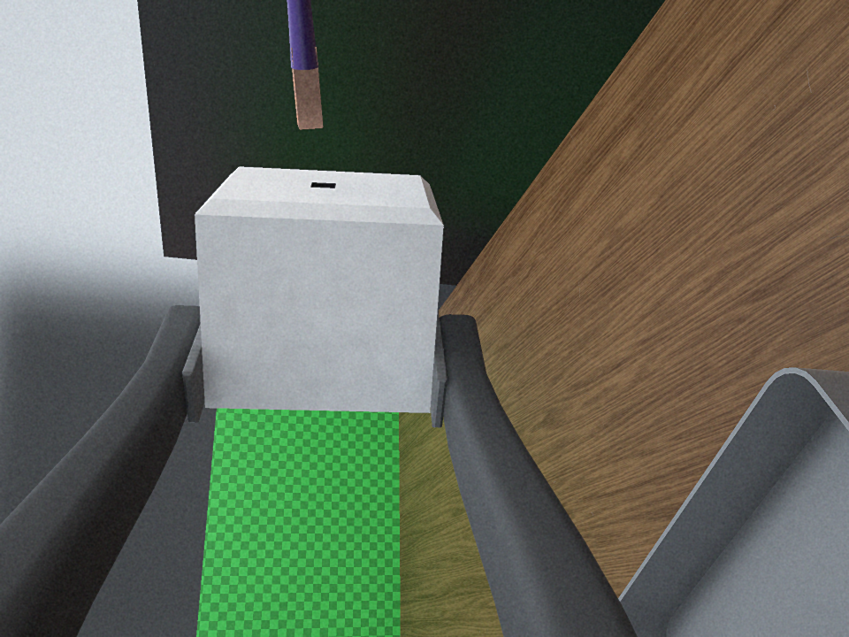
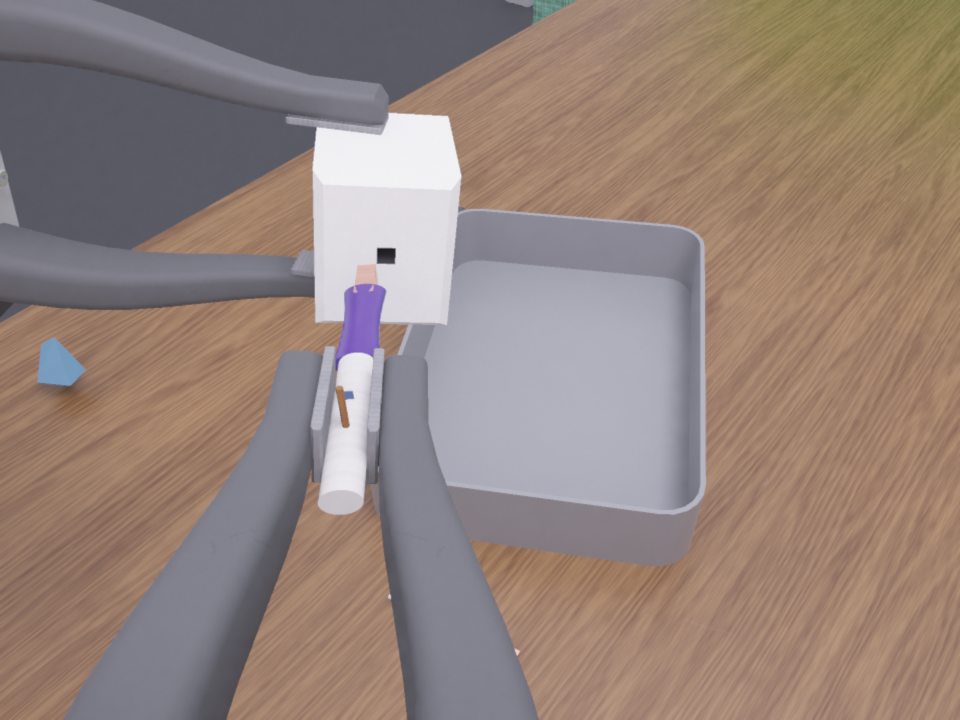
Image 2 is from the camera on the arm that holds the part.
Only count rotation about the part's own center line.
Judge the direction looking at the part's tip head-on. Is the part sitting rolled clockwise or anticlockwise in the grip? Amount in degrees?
8 degrees clockwise
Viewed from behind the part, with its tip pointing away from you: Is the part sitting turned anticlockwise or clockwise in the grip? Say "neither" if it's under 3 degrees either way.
anticlockwise
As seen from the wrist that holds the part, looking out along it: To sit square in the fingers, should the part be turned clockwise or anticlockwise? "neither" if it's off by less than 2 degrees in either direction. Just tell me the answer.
clockwise
